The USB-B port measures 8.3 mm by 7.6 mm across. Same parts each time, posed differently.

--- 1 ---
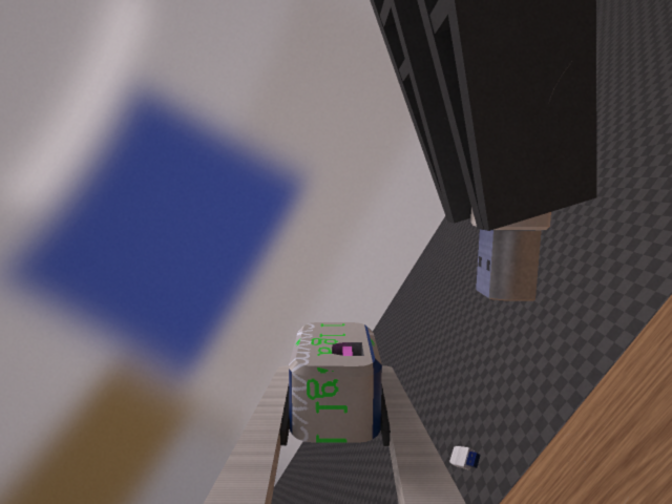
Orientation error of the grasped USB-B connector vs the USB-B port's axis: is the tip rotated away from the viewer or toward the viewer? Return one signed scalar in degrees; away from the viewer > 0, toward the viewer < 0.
0
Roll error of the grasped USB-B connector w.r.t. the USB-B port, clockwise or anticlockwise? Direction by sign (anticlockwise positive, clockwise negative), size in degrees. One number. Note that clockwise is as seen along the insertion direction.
1
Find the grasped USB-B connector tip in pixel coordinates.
(502, 295)
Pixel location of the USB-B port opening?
(347, 348)

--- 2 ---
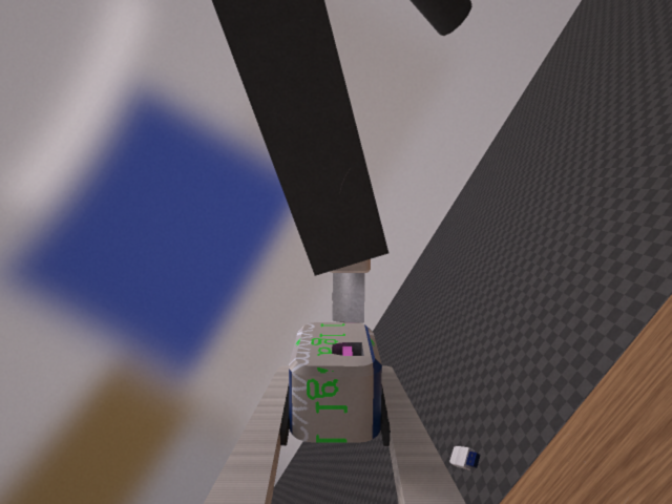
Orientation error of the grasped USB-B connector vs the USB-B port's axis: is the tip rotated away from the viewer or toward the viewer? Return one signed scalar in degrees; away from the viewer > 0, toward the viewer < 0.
0
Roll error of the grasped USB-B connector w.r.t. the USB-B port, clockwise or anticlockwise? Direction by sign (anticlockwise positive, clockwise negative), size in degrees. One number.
0
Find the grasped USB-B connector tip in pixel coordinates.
(347, 317)
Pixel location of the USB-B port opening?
(347, 348)

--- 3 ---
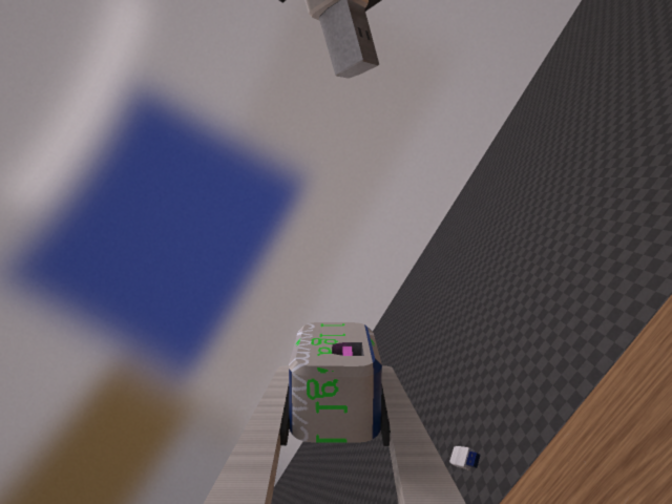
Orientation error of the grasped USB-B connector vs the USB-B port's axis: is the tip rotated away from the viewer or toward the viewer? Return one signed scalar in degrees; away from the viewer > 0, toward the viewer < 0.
2
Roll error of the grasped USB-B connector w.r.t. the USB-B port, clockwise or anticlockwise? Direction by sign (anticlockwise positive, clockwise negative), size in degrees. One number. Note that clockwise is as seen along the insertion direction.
-31
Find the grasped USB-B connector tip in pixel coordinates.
(356, 70)
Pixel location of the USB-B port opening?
(347, 348)

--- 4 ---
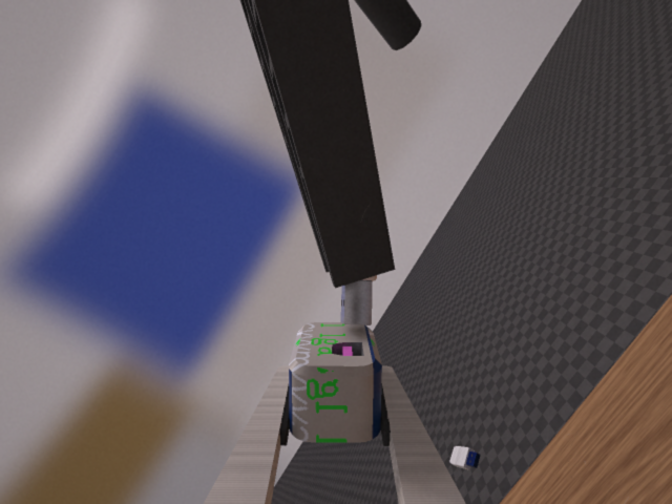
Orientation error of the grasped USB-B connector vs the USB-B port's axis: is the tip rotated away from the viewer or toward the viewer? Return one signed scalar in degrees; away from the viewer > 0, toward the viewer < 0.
-17
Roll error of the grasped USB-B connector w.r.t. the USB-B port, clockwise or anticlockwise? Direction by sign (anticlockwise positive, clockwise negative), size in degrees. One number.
8
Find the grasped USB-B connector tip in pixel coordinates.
(355, 324)
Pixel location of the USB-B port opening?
(347, 348)

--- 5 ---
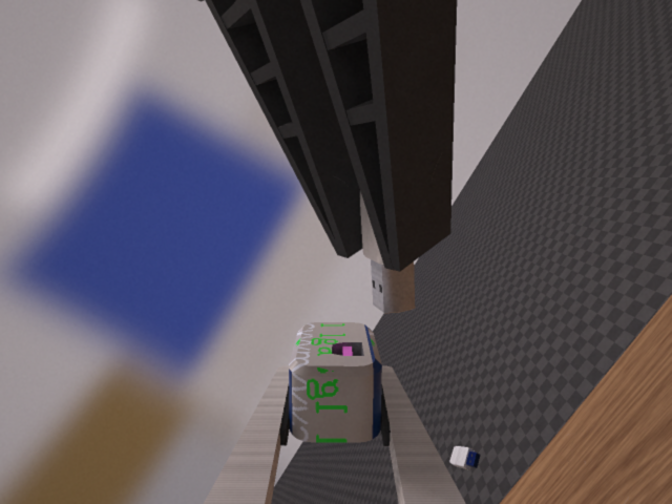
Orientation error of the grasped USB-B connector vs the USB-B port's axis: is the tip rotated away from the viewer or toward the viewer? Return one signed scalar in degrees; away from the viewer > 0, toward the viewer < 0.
5
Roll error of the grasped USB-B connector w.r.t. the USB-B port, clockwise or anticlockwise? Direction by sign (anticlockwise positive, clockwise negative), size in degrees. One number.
20
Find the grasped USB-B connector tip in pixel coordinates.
(392, 306)
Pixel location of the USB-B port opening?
(347, 348)

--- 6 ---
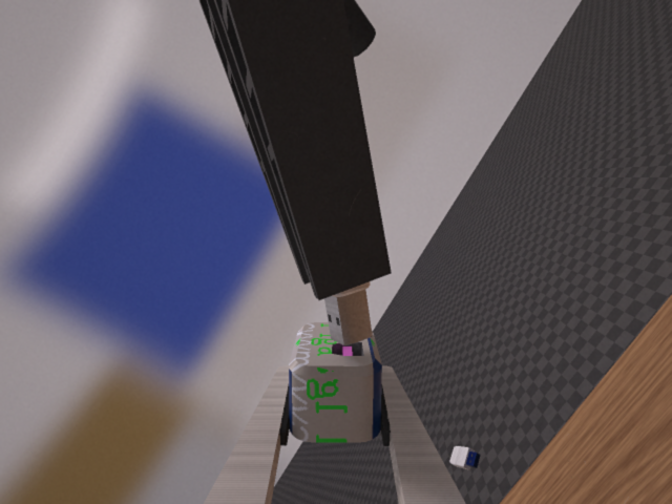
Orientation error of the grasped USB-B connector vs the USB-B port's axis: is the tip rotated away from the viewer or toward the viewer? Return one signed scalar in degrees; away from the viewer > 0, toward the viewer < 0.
1
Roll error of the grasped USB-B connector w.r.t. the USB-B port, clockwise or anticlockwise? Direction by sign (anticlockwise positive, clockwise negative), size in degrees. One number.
33
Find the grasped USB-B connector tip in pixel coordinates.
(350, 337)
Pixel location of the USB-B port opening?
(347, 348)
